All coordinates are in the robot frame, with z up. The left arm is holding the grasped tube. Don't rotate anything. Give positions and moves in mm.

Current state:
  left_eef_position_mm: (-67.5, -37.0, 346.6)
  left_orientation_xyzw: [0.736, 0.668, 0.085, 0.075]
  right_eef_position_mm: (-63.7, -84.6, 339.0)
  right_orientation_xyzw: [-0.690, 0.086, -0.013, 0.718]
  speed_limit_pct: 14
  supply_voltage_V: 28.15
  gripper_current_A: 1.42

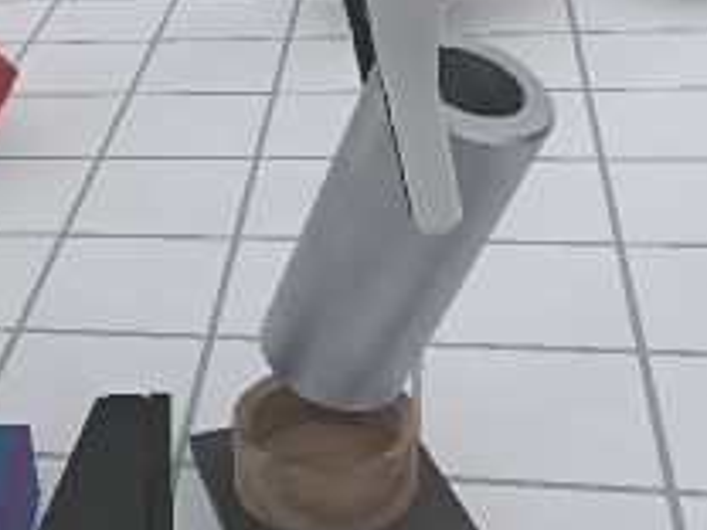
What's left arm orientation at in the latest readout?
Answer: [0.736, 0.668, 0.085, 0.075]
